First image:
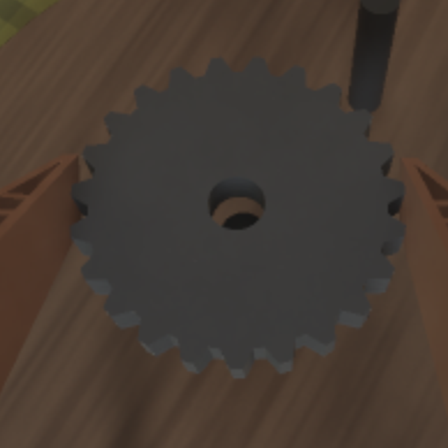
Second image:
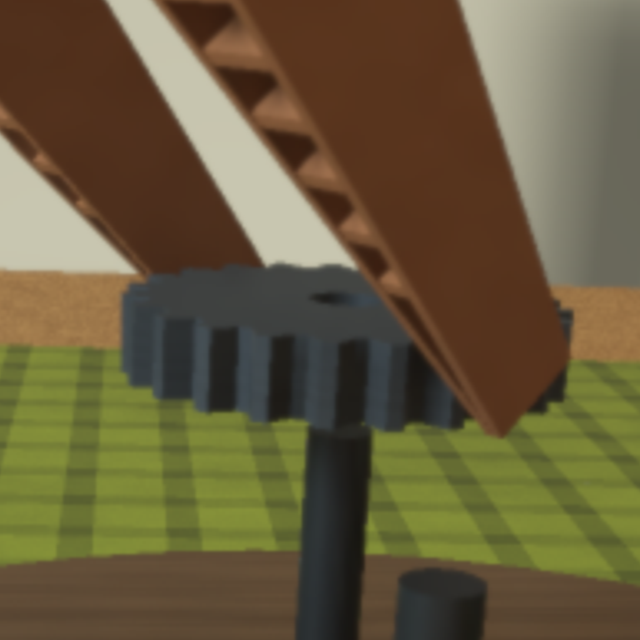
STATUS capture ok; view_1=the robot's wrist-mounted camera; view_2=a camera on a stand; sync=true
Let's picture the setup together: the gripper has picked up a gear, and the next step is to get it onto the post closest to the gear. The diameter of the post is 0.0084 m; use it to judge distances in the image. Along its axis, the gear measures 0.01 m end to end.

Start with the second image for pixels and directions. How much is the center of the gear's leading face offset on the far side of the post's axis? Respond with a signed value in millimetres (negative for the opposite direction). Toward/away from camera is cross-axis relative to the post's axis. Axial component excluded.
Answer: 0.3

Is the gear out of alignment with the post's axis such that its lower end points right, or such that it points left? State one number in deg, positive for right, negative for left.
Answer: 0
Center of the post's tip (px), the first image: [243, 234]
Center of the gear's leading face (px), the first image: [239, 221]
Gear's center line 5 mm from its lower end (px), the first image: [237, 212]
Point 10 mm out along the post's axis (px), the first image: [240, 216]
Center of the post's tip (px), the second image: [340, 429]
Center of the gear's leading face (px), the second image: [342, 376]
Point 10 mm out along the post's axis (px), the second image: [345, 350]
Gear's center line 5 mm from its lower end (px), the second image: [344, 336]
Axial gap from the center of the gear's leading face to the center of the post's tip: 6.7 mm
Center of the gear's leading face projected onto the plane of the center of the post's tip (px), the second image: [338, 428]
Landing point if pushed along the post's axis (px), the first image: [241, 233]

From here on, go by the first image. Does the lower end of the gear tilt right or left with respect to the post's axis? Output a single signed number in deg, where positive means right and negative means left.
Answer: 0
